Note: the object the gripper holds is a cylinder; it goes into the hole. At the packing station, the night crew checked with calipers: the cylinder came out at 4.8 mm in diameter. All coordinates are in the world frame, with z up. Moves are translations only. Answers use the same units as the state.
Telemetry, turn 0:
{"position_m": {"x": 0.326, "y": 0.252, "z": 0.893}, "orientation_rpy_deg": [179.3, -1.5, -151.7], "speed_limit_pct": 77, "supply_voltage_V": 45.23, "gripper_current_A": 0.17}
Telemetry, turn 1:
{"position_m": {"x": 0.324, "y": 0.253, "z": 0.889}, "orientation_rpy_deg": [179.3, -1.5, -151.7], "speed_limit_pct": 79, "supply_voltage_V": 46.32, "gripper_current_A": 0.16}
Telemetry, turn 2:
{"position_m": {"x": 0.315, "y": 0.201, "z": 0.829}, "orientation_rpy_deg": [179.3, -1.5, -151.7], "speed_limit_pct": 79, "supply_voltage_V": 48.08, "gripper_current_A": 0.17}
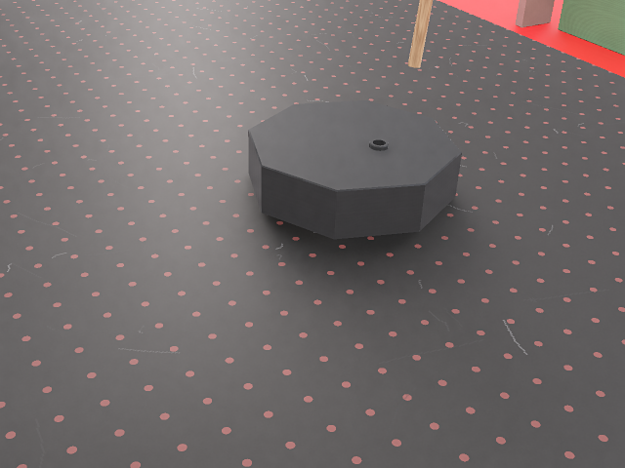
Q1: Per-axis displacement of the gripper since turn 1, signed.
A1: {"x": -0.009, "y": -0.052, "z": -0.060}
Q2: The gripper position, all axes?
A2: {"x": 0.315, "y": 0.201, "z": 0.829}
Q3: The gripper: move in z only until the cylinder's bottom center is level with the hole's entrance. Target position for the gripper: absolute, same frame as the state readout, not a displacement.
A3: {"x": 0.315, "y": 0.201, "z": 0.790}
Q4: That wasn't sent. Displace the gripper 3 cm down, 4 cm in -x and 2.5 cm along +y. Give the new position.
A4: {"x": 0.275, "y": 0.226, "z": 0.799}
